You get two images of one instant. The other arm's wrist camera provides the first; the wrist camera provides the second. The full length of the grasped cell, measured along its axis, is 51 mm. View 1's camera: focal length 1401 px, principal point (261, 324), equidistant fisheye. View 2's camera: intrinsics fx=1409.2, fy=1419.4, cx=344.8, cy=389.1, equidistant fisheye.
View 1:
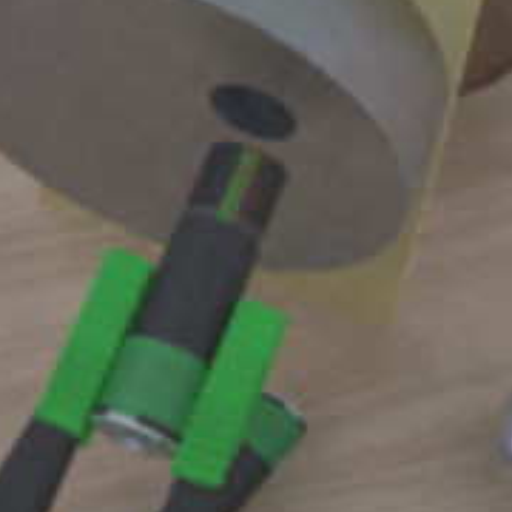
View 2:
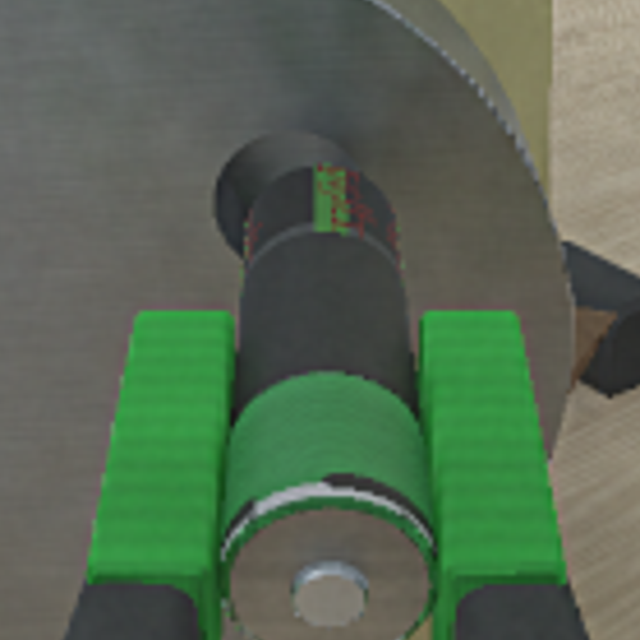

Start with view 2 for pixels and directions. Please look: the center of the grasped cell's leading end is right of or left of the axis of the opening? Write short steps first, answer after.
Tip at (321, 233), opening at (291, 204)
Gap along the axis ≈ 10.0 mm
Pushed straight in, it lands at (322, 192)
Its miss has a component of 30.7 px right
Scale that way ≈ 9.95 px/mm
Offset = 30.7 / 9.95 = 3.1 mm
Final answer: right
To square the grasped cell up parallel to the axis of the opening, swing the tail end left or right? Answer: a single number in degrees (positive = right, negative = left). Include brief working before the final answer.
Tip at (321, 233)
50 mm back along its center line: (329, 588)
If it were straight, that would be at (316, 559)
The difference has a component of 14.8 px right
At about 15.69 px/mm, that's 14.8 / 15.69 = 0.9 mm
Its tail end leans asin(0.9 / 50) = 1° that way, so its tip points left
Final answer: -1
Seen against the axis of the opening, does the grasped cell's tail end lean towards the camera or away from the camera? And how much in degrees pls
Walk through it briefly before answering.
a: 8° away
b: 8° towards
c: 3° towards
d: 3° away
If it were straight, the grasped cell would be seen about 24° from end-on
It's seen about 27° from end-on
Its tail end leans 27 - 24 = 3° away from the camera, so its tip points towards the camera
Final answer: d
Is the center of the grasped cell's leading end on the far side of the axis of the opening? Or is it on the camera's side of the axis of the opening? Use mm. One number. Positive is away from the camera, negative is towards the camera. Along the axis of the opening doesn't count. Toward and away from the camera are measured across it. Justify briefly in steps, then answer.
View 2: tip at (321, 233), opening at (291, 204)
View 1: tip at (249, 163), opening at (252, 112)
Let g be the gap along the axis, d the offset away from view 2's camera, and s the offset to the right in view 2
s ≈ 3.1 mm
In view 2 it looks 2.5 mm out along the axis: 0.39 g + 0.92 d - 0.03 s = 2.5
In view 1 it looks 7.8 mm out along the axis: 0.87 g + 0.48 d - 0.05 s = 7.8
Solving: g = 9.9 mm, d = -1.4 mm
Final answer: -1.4
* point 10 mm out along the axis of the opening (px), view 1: (230, 161)
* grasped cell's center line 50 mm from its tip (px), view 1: (133, 441)
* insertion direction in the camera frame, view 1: [0.36, -0.86, 0.36]
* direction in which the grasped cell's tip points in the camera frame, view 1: [0.35, -0.88, 0.32]
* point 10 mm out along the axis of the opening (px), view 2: (288, 245)
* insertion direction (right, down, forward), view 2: [-0.01, -0.51, 0.86]
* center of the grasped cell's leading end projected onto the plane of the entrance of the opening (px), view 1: (270, 115)
